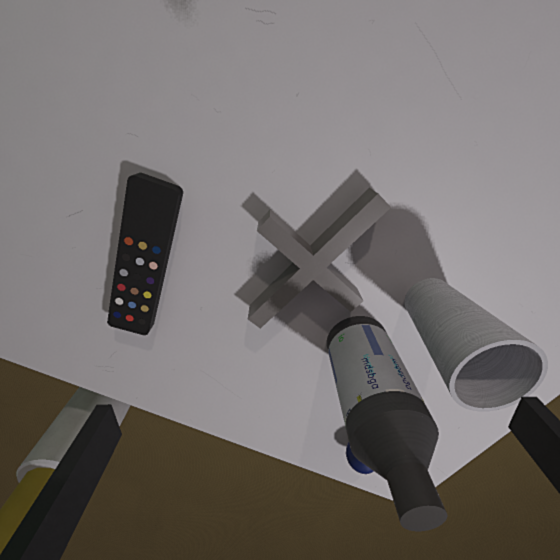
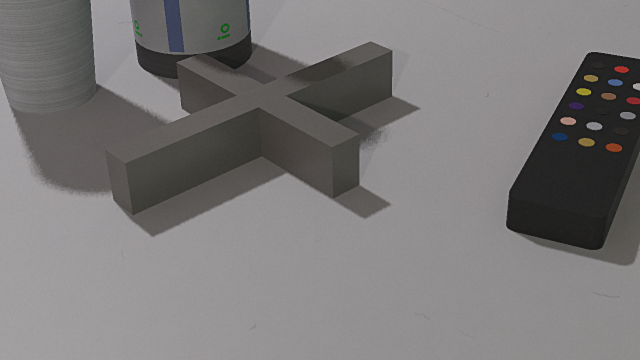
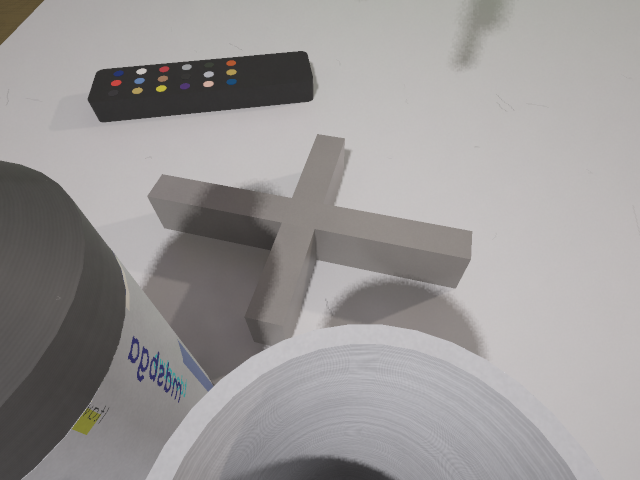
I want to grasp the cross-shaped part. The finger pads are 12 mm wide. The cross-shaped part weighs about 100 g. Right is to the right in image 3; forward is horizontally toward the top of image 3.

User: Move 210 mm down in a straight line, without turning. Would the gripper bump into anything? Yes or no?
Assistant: Yes
